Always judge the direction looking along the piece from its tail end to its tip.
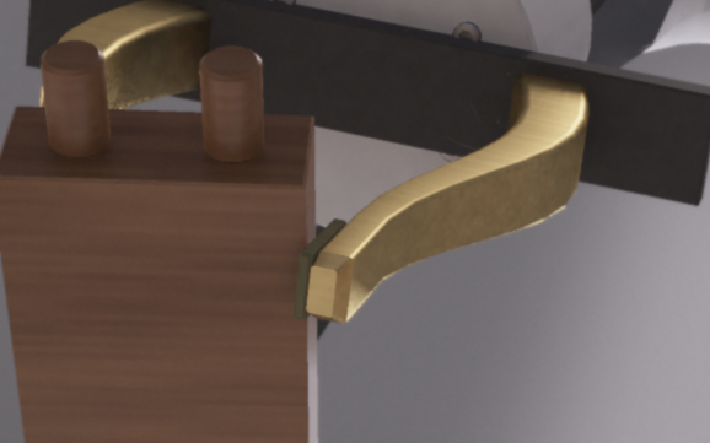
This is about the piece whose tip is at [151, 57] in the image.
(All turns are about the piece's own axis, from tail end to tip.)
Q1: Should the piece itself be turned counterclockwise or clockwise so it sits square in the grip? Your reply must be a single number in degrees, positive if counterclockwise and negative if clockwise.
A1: 16

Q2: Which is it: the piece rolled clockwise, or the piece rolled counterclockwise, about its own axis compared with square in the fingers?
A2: Clockwise
